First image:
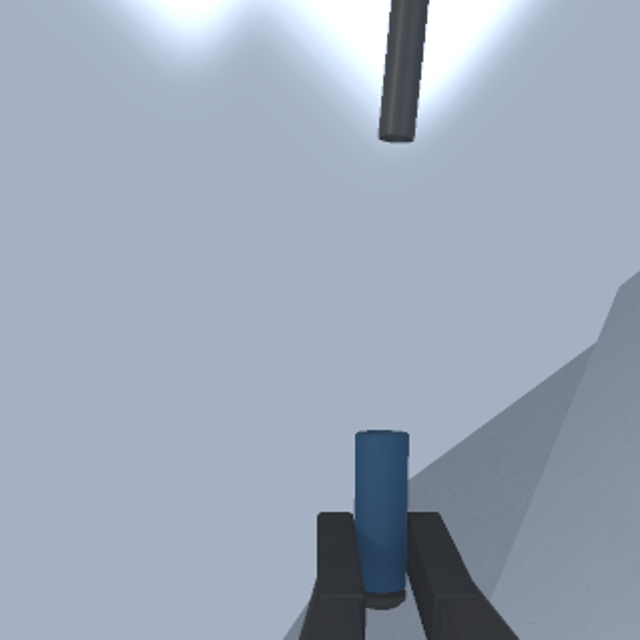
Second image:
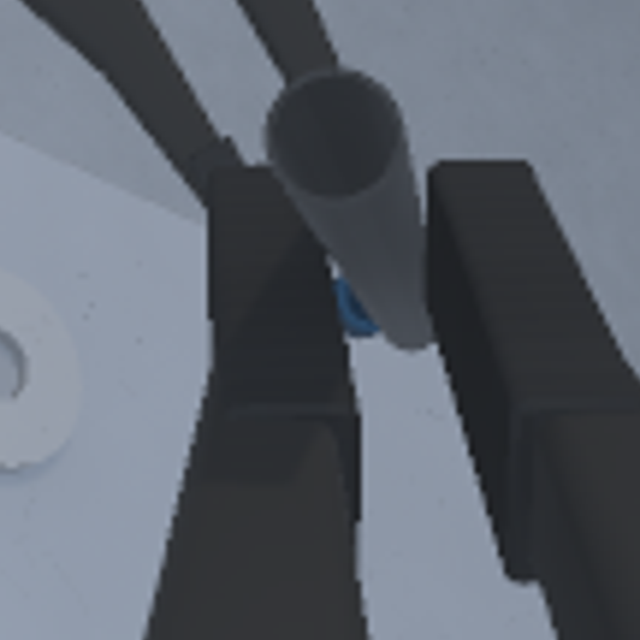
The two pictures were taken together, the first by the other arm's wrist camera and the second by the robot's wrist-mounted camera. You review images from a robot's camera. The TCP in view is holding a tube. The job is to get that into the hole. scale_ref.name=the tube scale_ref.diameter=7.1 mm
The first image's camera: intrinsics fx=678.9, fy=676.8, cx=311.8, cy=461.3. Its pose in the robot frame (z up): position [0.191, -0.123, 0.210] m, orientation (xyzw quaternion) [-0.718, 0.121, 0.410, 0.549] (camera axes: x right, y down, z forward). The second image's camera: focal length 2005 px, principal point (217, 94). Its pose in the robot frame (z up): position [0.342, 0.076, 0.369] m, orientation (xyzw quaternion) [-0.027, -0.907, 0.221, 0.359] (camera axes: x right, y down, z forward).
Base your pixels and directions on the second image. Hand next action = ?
Tilt the tube's rear end 7° to the right and 2° toward the bottom of the picture, pivoting on its tip. Shift the tube 5.2 mm toward the top of the picture. Then push it straight in.
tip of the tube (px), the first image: (396, 138)
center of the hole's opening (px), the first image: (382, 432)
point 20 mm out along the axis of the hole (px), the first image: (383, 329)
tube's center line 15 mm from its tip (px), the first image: (404, 52)
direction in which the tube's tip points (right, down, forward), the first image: [-0.08, 0.97, 0.23]
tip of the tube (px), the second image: (411, 318)
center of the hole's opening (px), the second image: (374, 294)
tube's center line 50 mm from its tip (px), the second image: (391, 272)
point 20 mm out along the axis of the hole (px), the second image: (384, 286)
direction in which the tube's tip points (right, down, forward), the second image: [0.13, 0.19, 0.97]
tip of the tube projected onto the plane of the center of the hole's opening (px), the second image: (376, 332)
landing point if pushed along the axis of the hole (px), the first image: (391, 430)
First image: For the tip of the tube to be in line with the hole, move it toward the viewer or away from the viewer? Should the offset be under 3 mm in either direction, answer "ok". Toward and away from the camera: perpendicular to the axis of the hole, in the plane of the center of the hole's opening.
toward
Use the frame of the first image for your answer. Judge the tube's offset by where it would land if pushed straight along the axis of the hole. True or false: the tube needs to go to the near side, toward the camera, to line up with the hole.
True
